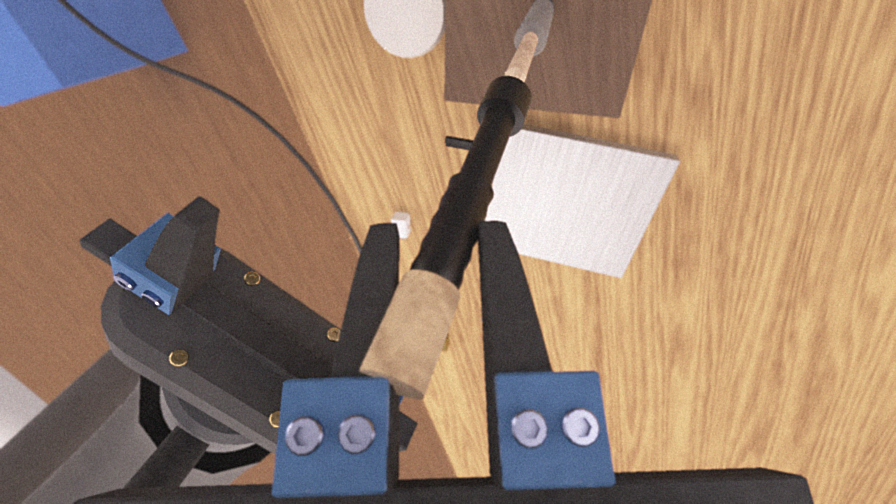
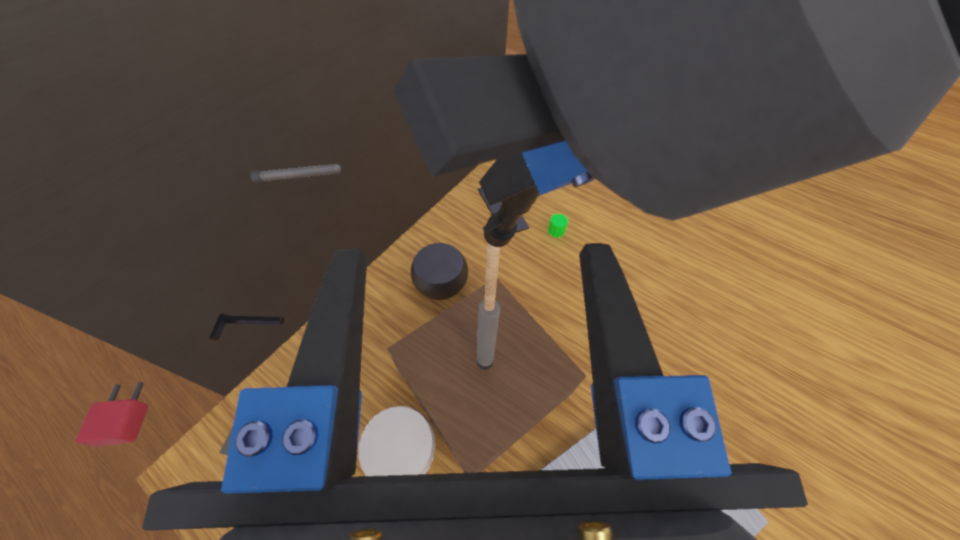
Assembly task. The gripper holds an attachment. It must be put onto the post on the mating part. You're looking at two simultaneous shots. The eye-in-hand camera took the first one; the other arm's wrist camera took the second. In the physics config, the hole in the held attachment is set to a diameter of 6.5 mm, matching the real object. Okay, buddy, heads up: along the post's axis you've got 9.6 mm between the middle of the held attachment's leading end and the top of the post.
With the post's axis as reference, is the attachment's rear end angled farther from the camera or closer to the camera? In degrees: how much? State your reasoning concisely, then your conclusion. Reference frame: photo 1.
If it were straight, the attachment would be seen about 17° from end-on
It's seen about 38° from end-on
Its rear end leans 38 - 17 = 21° farther from the camera, so its leading end points closer to the camera
=> farther, 21°
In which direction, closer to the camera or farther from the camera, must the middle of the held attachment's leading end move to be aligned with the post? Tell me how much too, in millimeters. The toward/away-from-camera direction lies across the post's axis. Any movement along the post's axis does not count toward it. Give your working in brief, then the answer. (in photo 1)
Photo 1: leading end at [509, 95], post at [514, 79]
Photo 2: leading end at [497, 233], post at [494, 244]
Let g be the gap along the axis, d the offset away from photo 1's camera, and s the offset to the right in photo 1
s ≈ 0.4 mm
In photo 1 it looks 4.2 mm out along the axis: 0.26 g + 0.97 d - 0.01 s = 4.2
In photo 2 it looks 4.7 mm out along the axis: 0.61 g - 0.72 d + 0.35 s = 4.7
Solving: g = 9.6 mm, d = 1.8 mm
=> closer, 1.8 mm
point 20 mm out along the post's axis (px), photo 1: [505, 100]
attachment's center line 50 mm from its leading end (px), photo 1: [450, 240]
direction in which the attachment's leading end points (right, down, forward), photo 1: [0.33, -0.80, 0.51]
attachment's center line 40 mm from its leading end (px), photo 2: [520, 193]
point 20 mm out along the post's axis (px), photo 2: [496, 214]
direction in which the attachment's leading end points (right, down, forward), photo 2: [-0.14, 0.23, 0.96]
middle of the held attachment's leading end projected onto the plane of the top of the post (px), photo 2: [496, 247]
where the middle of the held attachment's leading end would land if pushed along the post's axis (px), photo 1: [513, 86]
